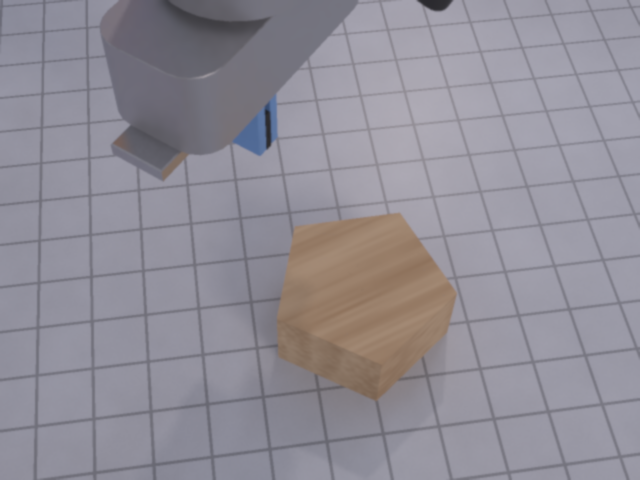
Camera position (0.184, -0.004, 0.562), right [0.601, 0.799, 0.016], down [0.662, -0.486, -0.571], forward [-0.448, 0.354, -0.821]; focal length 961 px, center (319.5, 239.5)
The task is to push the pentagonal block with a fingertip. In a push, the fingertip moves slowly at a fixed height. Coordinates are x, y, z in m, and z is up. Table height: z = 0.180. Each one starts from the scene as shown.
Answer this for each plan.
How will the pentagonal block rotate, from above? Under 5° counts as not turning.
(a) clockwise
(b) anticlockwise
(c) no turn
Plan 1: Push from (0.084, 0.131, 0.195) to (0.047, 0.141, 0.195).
c
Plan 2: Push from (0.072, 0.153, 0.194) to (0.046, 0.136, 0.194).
a
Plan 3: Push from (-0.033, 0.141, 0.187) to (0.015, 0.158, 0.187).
a
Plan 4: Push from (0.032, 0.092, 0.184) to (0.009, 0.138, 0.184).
a
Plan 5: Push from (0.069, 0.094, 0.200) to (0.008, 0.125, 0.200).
a
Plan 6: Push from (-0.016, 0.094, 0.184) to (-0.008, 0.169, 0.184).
a
